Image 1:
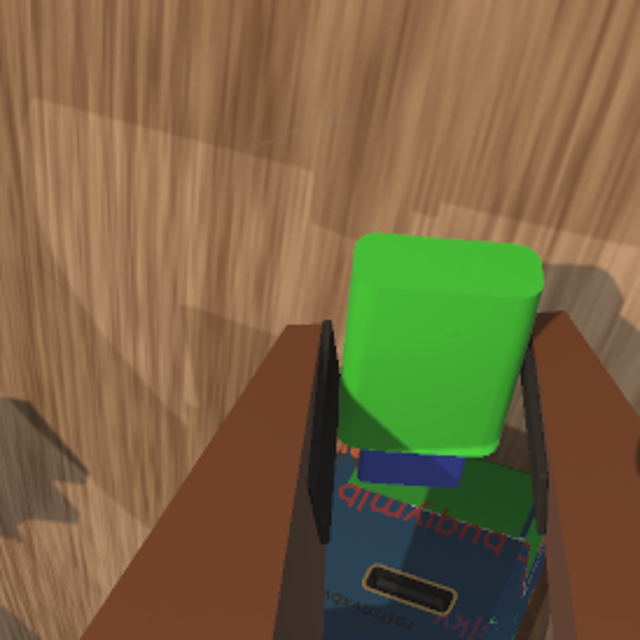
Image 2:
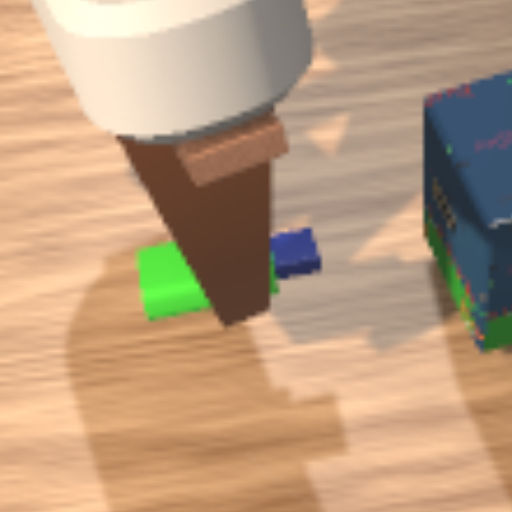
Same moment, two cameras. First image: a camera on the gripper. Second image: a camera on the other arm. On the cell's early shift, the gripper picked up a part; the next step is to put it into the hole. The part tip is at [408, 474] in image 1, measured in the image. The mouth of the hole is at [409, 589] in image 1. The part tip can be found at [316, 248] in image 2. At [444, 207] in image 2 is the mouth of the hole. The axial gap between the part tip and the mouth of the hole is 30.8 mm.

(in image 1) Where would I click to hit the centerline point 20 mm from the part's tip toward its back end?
[426, 381]
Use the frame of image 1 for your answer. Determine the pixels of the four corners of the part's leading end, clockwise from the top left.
[358, 458], [458, 465], [459, 489], [356, 482]
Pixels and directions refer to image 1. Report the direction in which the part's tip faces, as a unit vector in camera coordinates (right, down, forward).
[-0.12, 0.83, 0.55]
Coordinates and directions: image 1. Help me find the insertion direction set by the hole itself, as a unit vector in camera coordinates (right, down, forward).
[0.00, 0.86, 0.51]
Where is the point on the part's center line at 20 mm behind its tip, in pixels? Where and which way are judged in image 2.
[228, 267]
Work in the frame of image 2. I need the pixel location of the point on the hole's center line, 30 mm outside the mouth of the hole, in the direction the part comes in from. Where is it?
[320, 247]
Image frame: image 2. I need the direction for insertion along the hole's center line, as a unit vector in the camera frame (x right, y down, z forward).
[0.92, -0.30, 0.26]
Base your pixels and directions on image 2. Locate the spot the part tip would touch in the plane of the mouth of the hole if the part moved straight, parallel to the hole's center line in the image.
[444, 207]
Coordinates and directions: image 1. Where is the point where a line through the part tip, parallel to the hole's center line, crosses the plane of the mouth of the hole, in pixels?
[409, 589]
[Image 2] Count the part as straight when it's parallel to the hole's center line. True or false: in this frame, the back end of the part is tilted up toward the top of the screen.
True
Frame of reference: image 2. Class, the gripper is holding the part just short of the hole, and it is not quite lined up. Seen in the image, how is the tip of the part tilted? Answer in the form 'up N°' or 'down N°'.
down 5.9°
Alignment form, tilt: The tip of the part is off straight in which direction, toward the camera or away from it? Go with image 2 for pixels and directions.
The tip is off straight by 3.9° toward the camera.
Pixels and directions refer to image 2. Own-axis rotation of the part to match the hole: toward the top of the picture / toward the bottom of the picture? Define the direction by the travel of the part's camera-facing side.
Down
